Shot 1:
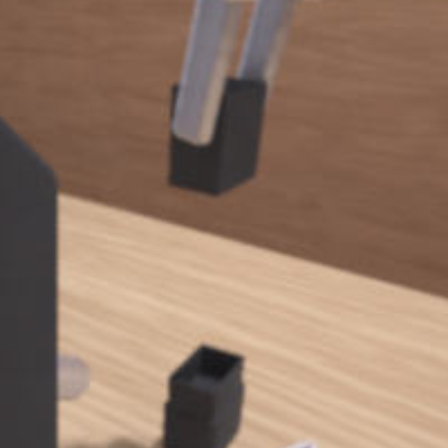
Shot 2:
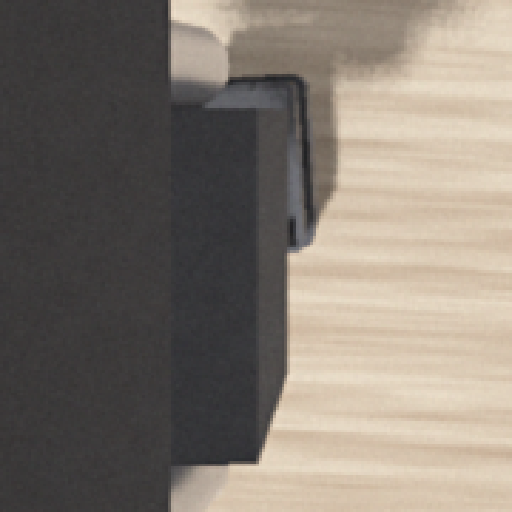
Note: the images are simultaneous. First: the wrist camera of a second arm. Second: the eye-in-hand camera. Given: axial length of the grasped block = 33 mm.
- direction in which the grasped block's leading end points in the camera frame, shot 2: [-0.02, 0.00, 1.00]
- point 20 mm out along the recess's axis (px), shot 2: (228, 179)
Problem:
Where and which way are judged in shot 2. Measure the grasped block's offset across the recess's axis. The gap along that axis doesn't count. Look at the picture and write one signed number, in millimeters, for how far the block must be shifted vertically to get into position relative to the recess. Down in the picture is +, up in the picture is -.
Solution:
-1.7 mm
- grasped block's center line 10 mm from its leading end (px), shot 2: (189, 251)
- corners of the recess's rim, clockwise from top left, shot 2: (181, 94), (286, 87), (297, 246), (192, 254)
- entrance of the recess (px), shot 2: (239, 170)
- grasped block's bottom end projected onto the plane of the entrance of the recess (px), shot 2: (261, 178)
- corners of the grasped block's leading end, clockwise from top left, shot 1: (168, 185), (210, 166), (255, 176), (217, 197)
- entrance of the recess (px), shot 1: (207, 366)
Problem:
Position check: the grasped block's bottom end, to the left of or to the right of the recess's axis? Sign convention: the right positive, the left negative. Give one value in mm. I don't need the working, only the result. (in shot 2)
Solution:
+4.6
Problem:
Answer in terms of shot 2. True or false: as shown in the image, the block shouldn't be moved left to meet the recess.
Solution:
False
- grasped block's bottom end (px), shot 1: (213, 181)
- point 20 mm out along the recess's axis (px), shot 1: (210, 329)
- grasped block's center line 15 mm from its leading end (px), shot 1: (217, 139)
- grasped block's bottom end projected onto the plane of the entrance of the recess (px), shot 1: (201, 362)
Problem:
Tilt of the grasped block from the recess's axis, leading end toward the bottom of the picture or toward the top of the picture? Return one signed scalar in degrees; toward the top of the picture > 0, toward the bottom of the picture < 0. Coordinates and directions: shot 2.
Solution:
-1.5
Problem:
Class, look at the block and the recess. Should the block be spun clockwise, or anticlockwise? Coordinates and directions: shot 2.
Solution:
anticlockwise
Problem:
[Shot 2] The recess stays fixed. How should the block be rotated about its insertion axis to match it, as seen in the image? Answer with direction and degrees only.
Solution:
counterclockwise 3.7 degrees
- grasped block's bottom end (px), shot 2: (204, 240)
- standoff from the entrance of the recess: 83.1 mm
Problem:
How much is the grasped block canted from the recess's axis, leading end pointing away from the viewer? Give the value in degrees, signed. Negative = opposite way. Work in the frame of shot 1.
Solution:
+2.1
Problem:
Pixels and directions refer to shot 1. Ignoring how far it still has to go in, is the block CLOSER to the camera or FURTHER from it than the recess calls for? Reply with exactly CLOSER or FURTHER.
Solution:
FURTHER
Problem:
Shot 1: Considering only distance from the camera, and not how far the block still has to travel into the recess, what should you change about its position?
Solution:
Move it closer to the camera
